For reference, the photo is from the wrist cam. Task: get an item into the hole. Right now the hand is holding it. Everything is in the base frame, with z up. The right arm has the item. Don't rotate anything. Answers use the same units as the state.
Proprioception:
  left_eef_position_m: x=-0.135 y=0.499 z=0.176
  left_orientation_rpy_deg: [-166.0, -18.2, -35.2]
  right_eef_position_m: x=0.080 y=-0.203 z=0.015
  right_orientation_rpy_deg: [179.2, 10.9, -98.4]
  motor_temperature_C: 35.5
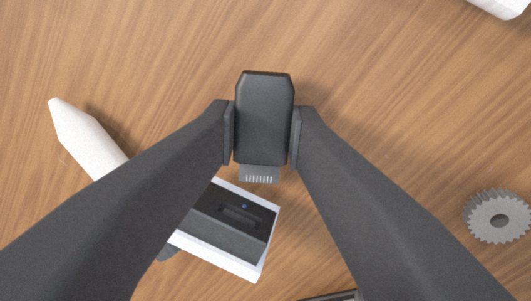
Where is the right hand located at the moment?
x=0.080 y=-0.203 z=0.015
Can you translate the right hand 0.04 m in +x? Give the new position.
x=0.120 y=-0.203 z=0.015
